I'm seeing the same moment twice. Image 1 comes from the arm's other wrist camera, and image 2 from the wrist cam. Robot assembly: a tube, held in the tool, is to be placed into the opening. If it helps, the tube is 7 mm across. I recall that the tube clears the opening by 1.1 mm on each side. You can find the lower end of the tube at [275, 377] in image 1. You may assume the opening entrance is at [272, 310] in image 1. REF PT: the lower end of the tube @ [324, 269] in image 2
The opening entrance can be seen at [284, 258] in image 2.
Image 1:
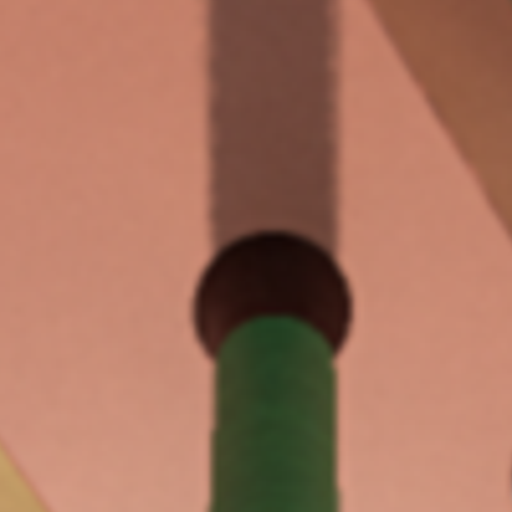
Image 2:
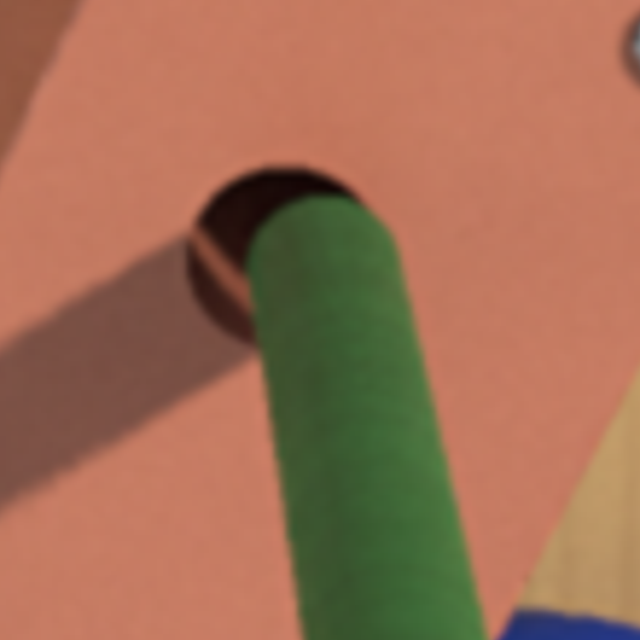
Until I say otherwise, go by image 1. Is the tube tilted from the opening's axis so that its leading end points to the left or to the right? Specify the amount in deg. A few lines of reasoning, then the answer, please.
Leading end at [275, 377]
10 mm back along its center line: [274, 451]
If it were straight, that would be at [277, 449]
The difference has a component of 3.6 px to the left
At about 18.23 px/mm, that's 3.6 / 18.23 = 0.2 mm
Its back end leans asin(0.2 / 10) = 1° that way, so its leading end points to the right
Answer: Right, 1°
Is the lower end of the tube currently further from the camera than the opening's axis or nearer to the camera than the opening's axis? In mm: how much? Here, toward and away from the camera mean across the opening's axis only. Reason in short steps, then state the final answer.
Image 1: leading end at [275, 377], opening at [272, 310]
Image 2: leading end at [324, 269], opening at [284, 258]
Let g be the gap along the axis, d the offset away from image 1's camera, and s the offset to the right in image 1
s ≈ 0.0 mm
In image 1 it looks 3.6 mm out along the axis: 0.36 g + 0.93 d = 3.6
In image 2 it looks 0.7 mm out along the axis: 0.34 g - 0.45 d - 0.83 s = 0.7
Solving: g = 4.7 mm, d = 2.0 mm
Answer: Further, 2.0 mm
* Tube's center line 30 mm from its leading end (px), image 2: [374, 530]
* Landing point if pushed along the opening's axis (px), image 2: [320, 235]
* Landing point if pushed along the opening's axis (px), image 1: [273, 345]
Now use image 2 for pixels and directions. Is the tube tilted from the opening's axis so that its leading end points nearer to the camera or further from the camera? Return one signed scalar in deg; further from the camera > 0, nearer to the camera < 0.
-1
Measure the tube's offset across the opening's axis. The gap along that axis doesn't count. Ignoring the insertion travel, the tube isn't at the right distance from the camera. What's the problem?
It's too close to the camera.
